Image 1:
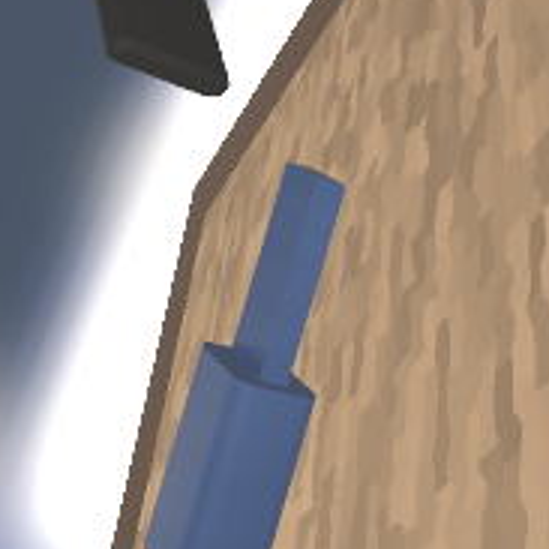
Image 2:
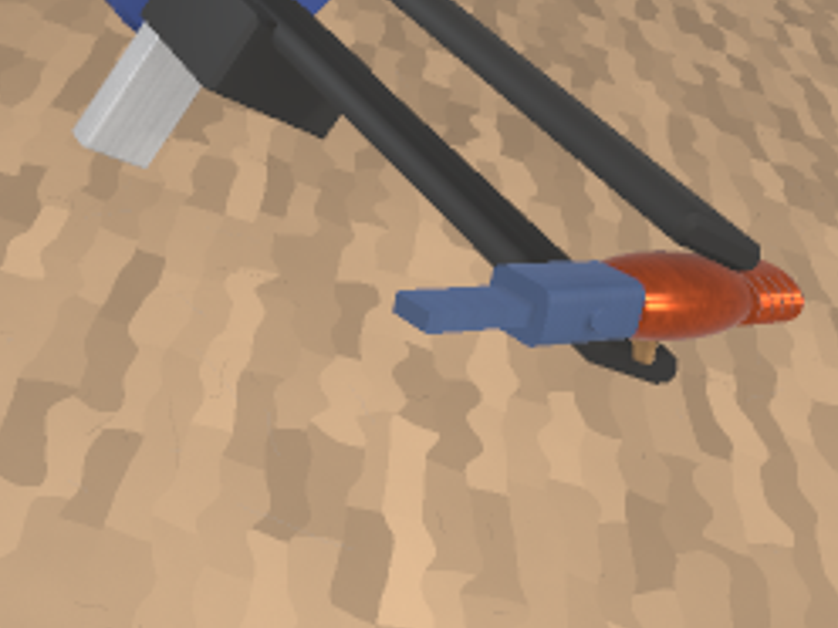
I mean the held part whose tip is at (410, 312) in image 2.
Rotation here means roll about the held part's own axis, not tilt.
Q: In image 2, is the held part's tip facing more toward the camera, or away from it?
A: Toward

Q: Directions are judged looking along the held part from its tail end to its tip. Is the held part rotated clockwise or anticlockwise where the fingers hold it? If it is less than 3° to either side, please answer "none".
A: Clockwise

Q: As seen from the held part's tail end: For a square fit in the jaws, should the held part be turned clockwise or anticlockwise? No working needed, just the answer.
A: Anticlockwise
